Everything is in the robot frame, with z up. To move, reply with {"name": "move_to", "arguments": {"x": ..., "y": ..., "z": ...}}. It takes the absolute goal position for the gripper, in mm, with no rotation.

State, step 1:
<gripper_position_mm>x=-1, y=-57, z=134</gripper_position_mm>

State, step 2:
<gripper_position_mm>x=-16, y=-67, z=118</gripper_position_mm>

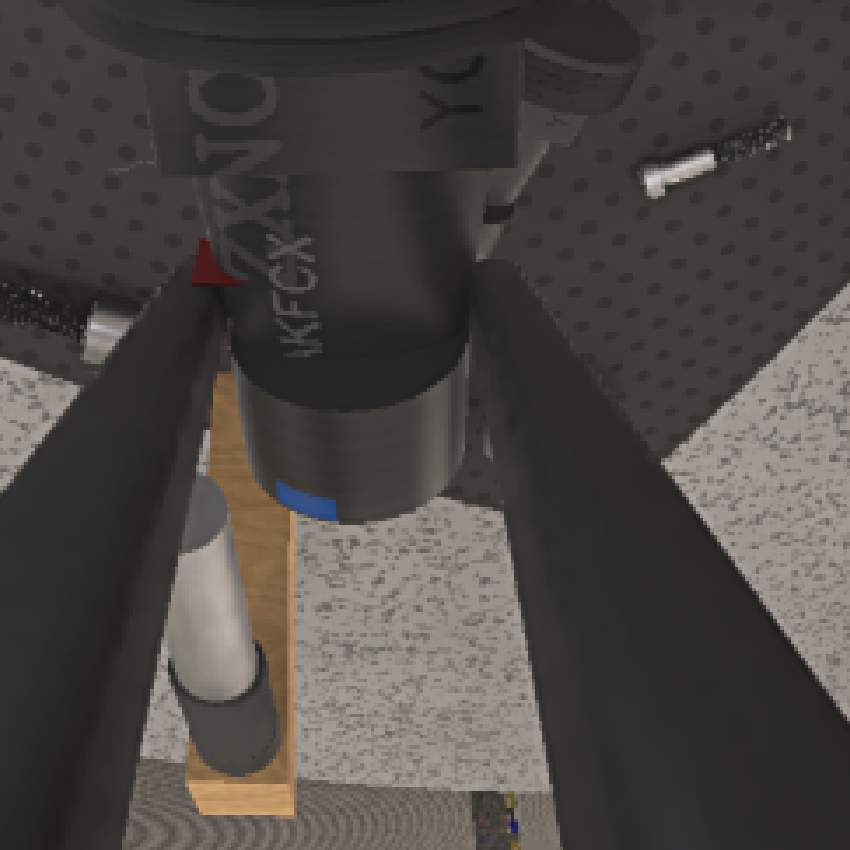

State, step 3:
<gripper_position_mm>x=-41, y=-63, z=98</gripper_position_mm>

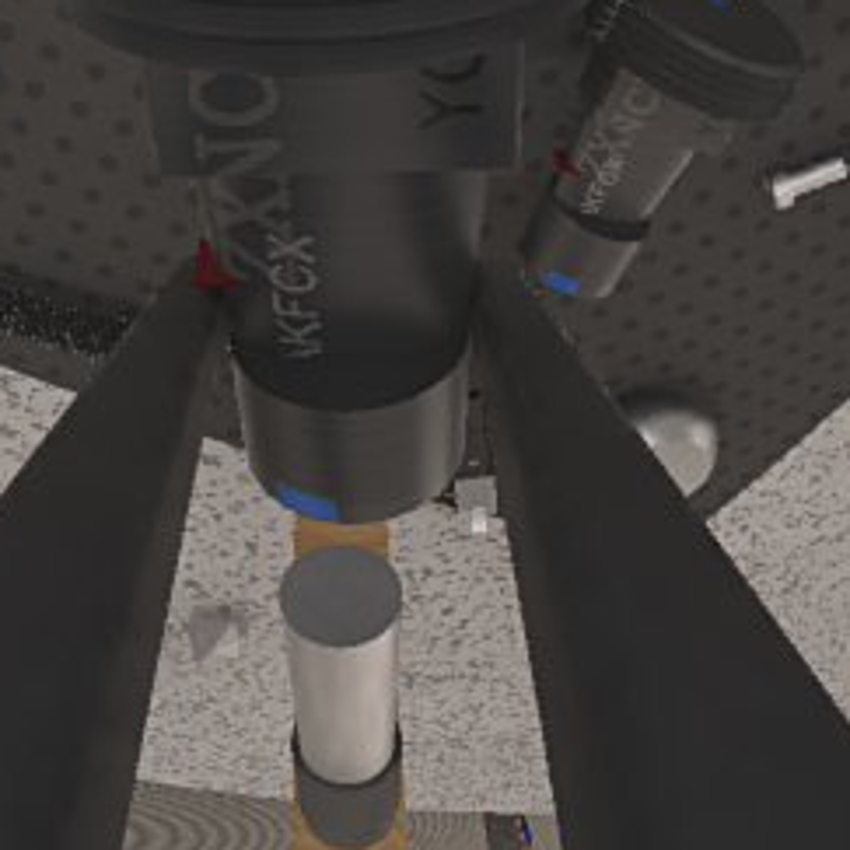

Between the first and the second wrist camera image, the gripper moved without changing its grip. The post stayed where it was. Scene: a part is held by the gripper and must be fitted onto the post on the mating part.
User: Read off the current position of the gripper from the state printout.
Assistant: x=-41, y=-63, z=98

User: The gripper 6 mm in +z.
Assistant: {"name": "move_to", "arguments": {"x": -41, "y": -63, "z": 104}}

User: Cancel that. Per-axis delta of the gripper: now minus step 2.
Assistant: x=-25, y=4, z=-20
